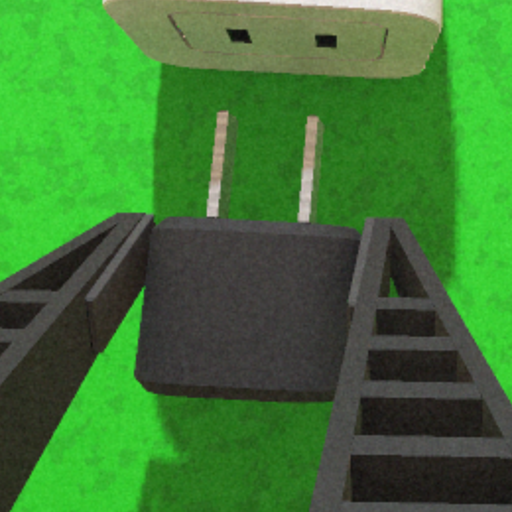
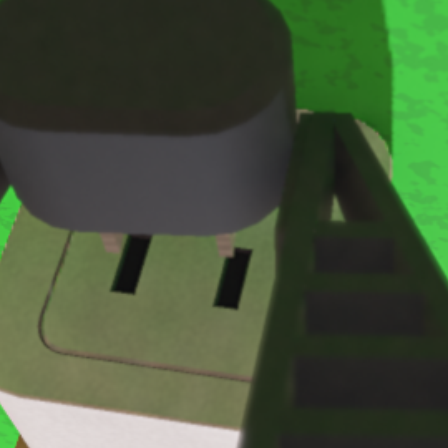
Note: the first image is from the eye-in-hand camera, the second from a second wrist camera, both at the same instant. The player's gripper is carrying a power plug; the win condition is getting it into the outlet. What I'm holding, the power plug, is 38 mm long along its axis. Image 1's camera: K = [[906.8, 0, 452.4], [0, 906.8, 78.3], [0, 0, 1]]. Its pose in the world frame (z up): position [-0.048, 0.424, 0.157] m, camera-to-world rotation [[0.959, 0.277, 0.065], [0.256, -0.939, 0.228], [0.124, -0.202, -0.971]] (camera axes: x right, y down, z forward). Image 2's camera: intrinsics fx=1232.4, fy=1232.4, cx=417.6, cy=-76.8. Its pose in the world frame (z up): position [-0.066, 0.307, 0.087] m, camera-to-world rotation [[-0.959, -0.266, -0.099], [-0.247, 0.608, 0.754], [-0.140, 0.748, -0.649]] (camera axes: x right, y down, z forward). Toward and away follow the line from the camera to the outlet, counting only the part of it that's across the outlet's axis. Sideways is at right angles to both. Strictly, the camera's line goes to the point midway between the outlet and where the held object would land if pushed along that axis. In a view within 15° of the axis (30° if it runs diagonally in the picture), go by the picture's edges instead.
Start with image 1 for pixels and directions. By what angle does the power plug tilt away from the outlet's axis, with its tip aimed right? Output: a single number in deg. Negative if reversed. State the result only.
1.5
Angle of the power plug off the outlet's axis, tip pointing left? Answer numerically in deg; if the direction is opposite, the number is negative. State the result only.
-1.5
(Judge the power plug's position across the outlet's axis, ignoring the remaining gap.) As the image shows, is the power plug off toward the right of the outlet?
No
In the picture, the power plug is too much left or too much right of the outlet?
Too much left
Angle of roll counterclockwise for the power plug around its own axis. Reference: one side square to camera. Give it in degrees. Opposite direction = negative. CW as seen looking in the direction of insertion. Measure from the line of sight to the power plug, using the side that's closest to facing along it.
11.9
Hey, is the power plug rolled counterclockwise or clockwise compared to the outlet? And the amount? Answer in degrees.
Counterclockwise, 7.1°
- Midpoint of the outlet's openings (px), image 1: (282, 38)
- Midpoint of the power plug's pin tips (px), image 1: (272, 116)
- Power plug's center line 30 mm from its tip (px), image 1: (251, 330)
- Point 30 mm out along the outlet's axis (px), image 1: (268, 244)
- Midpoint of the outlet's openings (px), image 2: (182, 270)
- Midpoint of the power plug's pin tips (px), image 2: (174, 230)
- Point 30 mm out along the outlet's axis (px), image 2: (145, 142)
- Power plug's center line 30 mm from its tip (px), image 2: (139, 89)
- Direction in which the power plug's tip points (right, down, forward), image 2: [-0.04, 0.64, 0.77]
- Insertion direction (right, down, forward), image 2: [-0.02, 0.65, 0.76]
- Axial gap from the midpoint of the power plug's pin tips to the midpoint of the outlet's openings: 12 mm
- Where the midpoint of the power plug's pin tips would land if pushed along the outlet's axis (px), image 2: (186, 275)
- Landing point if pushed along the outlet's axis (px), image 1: (277, 37)
